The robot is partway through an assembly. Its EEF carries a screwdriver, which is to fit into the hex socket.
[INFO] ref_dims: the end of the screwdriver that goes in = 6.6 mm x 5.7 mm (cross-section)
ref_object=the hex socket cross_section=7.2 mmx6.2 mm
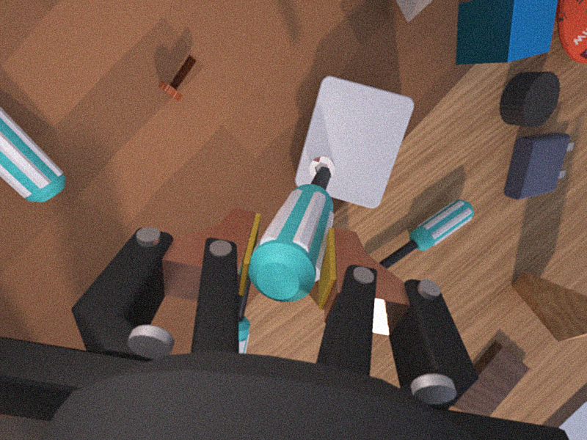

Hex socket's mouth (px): (321, 169)
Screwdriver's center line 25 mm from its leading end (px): (316, 190)
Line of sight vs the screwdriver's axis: 17°
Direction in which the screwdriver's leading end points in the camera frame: [0.20, -0.40, 0.89]

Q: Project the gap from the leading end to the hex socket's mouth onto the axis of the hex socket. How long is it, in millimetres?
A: Can't tell exactly when looking along the axis: probably 8 to 25 mm. A look from the side would settle it.
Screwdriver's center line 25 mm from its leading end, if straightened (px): (321, 180)
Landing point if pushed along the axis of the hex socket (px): (325, 170)

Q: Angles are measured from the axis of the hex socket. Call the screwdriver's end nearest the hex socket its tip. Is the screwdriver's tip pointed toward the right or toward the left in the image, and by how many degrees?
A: Toward the right, 4°

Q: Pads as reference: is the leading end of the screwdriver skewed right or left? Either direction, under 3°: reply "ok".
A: Right

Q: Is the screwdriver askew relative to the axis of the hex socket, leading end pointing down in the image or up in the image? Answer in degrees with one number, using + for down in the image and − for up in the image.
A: -10

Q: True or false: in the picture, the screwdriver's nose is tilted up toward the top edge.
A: True
